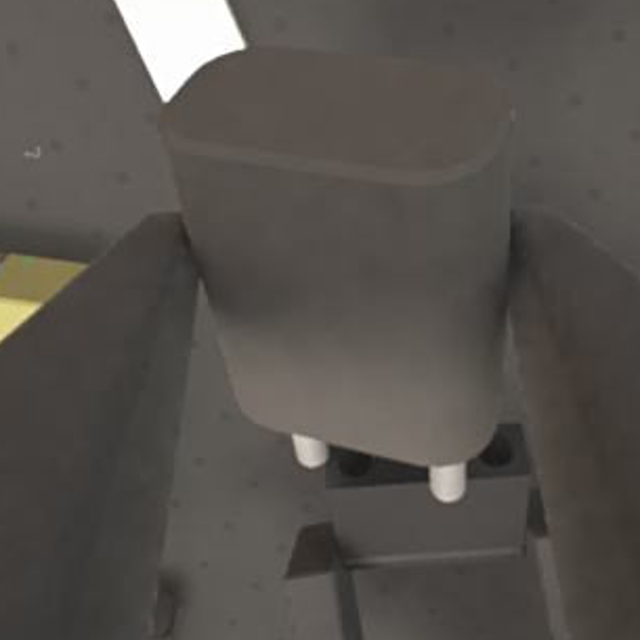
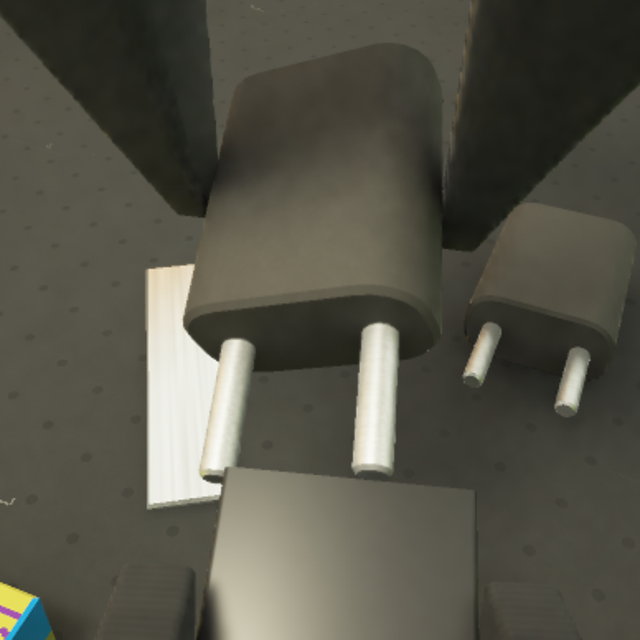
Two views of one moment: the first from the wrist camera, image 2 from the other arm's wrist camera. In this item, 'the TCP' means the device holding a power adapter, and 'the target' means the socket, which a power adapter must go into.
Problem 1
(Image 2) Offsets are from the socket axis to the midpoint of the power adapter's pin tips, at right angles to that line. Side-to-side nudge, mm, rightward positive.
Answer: 6 mm
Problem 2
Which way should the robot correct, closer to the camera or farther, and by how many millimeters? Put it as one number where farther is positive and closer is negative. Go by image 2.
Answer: +2 mm
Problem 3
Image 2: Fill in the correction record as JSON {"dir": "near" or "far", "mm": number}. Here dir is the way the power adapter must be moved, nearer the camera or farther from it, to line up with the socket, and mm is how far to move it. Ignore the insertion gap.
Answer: {"dir": "far", "mm": 2}
